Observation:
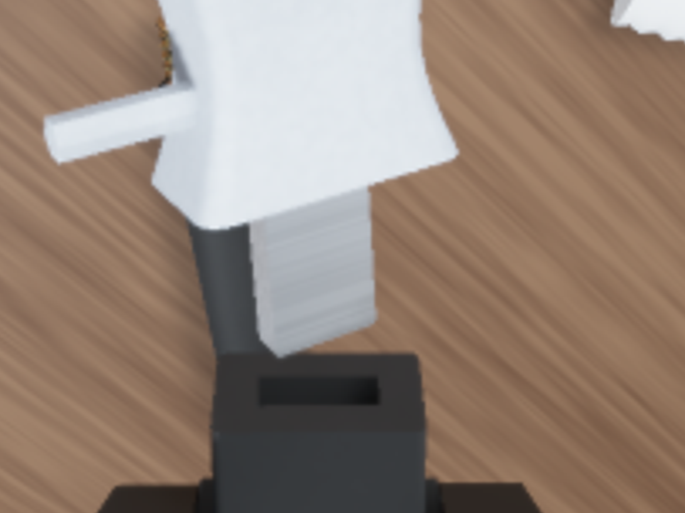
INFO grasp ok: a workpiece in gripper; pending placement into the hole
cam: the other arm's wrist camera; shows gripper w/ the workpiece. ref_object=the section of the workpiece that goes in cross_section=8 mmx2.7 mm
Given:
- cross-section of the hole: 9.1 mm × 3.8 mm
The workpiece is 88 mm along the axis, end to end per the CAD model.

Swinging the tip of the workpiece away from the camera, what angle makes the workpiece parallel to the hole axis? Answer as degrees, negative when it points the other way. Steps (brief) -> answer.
If it were straight, the workpiece would be seen about 58° from end-on
It's seen about 58° from end-on
Its rear end leans 58 - 58 = 0°
So: 0

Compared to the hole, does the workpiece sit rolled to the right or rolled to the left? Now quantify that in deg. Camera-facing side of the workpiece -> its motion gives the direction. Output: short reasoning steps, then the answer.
Across its tip, its midline runs from (268, 350) to (366, 315)
Matched to the hole, that would run from (262, 336) to (374, 329)
So it's rolled about 28° to the right
So: 28° right

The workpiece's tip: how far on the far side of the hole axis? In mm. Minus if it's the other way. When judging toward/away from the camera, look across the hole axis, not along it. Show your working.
Tip at (318, 332), hole at (318, 390)
Gap along the axis ≈ 7.4 mm
Pushed straight in, it lands at (318, 420)
Its miss has a component of 29.1 px nearer to the camera
Scale that way ≈ 7.88 px/mm
Offset = 29.1 / 7.88 = 3.7 mm
So: -3.7

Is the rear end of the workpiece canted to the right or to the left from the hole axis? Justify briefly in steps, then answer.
Tip at (318, 332)
20 mm back along its center line: (298, 71)
If it were straight, that would be at (317, 71)
The difference has a component of 18.8 px to the left
At about 15.2 px/mm, that's 18.8 / 15.2 = 1.2 mm
Its rear end leans asin(1.2 / 20) = 3° that way, so its tip points to the right
So: Left

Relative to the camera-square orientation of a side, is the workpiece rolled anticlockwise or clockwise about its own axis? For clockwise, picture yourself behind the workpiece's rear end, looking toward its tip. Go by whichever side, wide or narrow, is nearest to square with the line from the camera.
Anticlockwise
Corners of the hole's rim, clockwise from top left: (258, 377), (377, 376), (379, 405), (257, 405)
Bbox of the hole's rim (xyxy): [257, 376, 379, 405]
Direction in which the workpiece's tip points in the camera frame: [0.06, 0.92, 0.38]
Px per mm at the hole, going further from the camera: 7.6
